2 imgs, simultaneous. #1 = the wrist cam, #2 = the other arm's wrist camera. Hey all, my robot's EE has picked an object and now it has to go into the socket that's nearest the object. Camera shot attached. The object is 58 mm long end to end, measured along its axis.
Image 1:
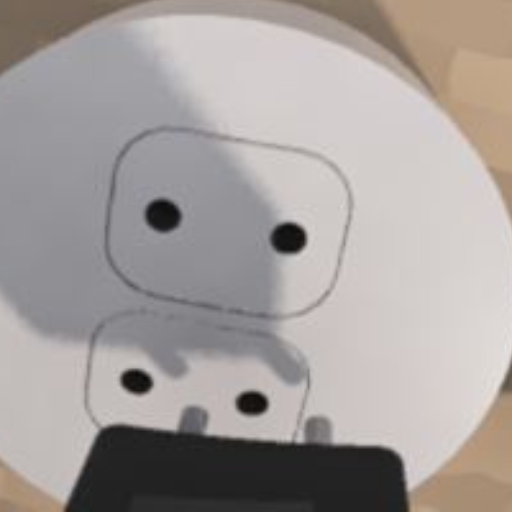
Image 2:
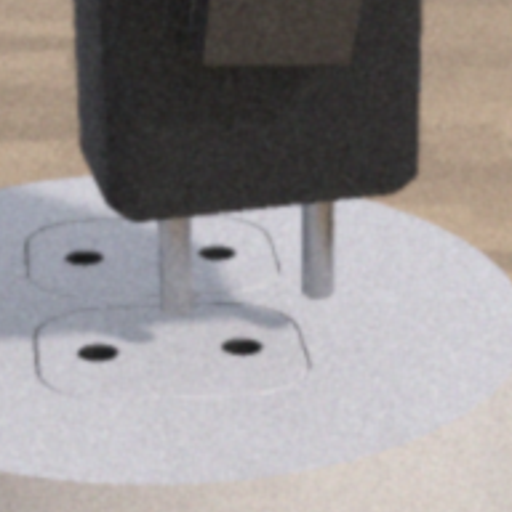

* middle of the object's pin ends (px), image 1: [256, 419]
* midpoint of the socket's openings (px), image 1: [194, 393]
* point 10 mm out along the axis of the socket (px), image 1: [186, 429]
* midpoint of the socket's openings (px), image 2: [170, 349]
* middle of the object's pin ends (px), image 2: [247, 302]
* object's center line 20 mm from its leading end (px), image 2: [246, 162]
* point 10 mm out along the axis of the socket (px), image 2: [170, 280]
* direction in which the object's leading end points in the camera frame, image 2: [0.03, 0.88, 0.47]
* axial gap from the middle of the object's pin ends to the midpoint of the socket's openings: 5.9 mm
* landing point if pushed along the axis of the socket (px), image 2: [247, 343]
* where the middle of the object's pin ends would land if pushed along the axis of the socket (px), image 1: [258, 399]
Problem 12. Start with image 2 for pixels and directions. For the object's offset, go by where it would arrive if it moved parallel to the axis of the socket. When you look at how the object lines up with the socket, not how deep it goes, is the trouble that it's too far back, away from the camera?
Yes
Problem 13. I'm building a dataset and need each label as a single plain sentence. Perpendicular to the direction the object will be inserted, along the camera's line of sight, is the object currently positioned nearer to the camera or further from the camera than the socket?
It is positioned further from the camera.
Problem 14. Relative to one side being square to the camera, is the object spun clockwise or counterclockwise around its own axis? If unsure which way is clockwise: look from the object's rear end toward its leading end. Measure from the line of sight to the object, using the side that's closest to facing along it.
counterclockwise
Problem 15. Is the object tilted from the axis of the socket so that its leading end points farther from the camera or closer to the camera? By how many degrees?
2 deg farther
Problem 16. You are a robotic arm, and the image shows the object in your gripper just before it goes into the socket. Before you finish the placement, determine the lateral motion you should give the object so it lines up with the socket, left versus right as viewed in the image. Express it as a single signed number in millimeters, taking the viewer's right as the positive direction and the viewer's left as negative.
-10.2 mm
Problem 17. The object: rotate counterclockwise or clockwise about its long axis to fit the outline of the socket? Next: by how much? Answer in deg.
7 deg clockwise
